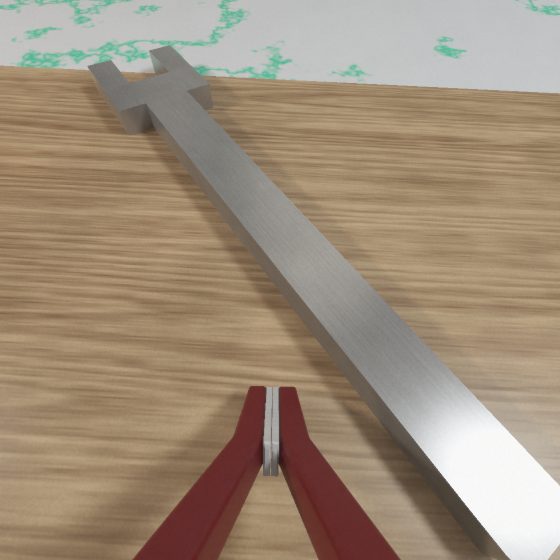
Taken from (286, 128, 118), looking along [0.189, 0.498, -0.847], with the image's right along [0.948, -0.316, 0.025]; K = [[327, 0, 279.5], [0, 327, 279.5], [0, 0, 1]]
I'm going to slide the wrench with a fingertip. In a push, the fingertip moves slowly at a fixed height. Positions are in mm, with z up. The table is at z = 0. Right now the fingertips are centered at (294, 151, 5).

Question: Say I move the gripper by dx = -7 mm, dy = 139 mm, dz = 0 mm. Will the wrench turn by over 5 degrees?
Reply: No

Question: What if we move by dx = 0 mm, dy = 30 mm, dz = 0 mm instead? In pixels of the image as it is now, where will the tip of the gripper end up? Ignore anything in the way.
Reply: (248, 320)

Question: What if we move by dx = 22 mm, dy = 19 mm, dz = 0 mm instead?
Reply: (313, 329)

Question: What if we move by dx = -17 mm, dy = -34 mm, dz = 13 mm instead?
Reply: (248, 550)
